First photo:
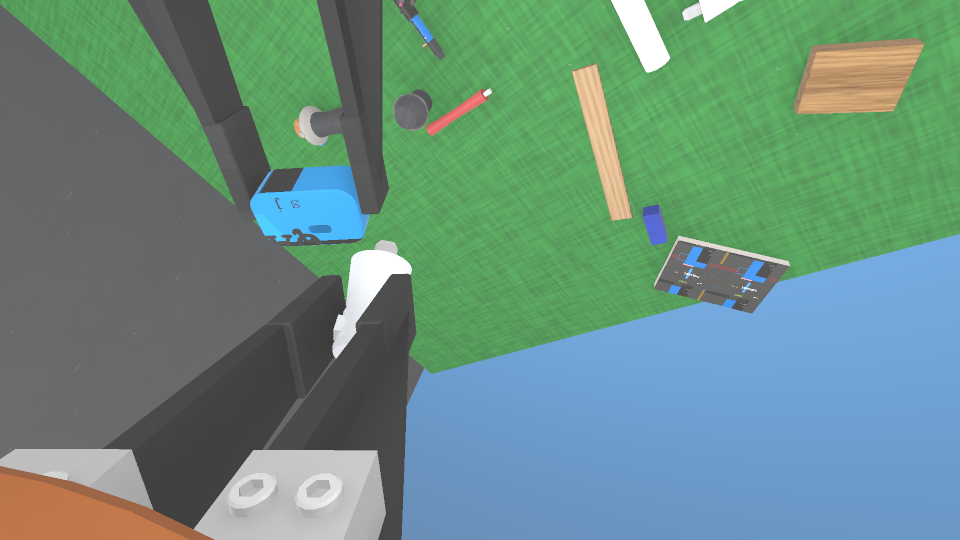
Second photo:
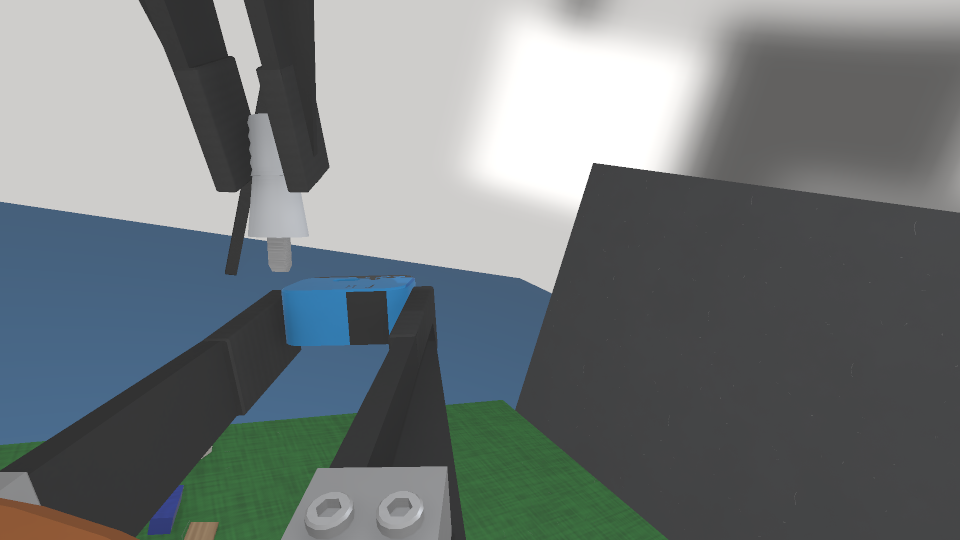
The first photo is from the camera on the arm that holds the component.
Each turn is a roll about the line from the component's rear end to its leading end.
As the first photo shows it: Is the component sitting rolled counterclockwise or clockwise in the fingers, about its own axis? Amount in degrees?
clockwise, 16.0°
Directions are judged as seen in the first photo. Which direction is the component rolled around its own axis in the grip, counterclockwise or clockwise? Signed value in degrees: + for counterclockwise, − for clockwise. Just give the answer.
-16.0
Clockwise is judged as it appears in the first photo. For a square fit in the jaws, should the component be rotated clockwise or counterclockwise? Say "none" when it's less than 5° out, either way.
counterclockwise
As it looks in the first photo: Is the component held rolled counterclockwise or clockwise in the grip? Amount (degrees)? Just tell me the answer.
clockwise, 16.0°
